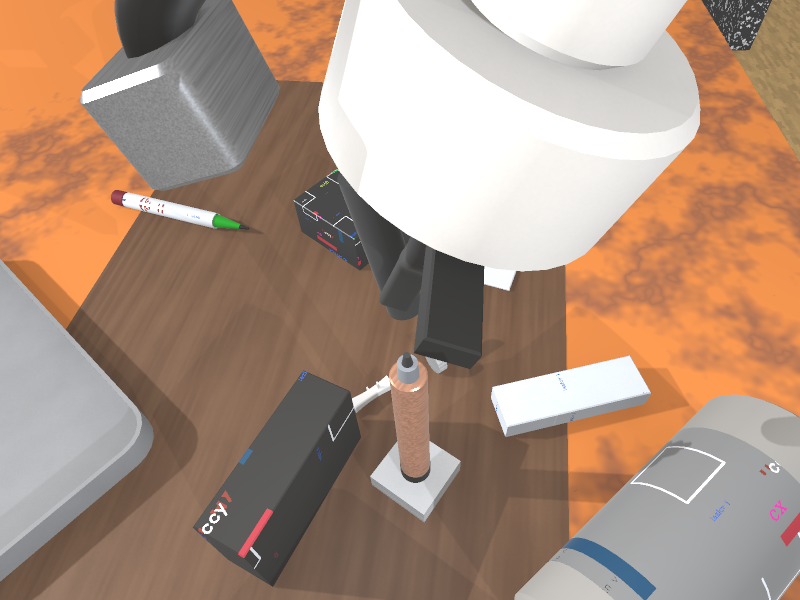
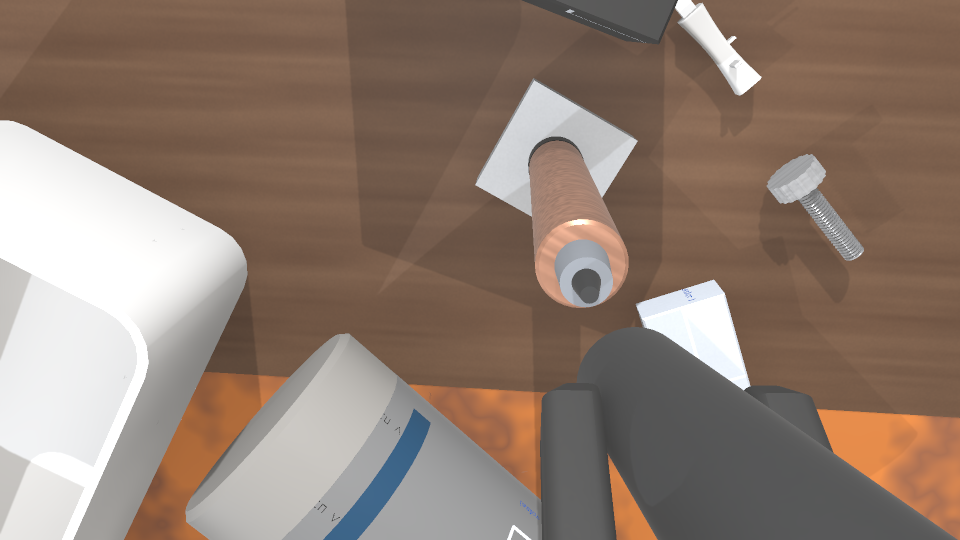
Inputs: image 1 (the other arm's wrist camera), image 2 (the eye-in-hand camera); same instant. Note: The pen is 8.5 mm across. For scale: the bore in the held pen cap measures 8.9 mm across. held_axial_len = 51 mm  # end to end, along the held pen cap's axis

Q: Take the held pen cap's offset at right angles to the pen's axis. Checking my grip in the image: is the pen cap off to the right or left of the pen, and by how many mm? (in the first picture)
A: Right, 0.8 mm
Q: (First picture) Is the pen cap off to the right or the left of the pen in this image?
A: The right
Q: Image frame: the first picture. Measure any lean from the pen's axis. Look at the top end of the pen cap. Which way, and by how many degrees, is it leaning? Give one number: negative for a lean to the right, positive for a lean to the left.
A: +11°
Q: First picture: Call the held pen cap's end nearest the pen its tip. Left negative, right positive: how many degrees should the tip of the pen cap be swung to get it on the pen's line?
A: -11°
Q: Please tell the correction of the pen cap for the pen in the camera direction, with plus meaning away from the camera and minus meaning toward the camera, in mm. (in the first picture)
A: -2.2 mm
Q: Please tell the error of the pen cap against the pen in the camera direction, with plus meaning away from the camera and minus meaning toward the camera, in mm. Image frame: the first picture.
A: +2.2 mm
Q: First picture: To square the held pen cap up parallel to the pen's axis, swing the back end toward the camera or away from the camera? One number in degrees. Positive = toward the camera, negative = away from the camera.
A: 7
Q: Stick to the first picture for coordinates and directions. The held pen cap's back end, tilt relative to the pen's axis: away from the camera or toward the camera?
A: Away
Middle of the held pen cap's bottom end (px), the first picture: (405, 307)
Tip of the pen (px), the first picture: (406, 355)
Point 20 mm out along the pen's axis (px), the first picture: (404, 321)
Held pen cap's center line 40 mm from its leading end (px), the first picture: (371, 208)
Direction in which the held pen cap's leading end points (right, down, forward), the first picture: [0.24, 0.68, 0.69]
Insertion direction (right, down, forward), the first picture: [0.05, 0.62, 0.78]
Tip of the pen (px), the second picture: (589, 295)
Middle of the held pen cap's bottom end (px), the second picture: (632, 382)
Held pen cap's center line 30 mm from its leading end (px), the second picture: (749, 509)
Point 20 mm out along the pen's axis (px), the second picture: (605, 357)
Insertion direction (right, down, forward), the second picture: [0.05, -0.31, 0.95]
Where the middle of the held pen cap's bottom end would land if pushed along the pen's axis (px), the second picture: (606, 298)
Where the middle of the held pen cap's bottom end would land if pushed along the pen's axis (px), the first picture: (408, 349)
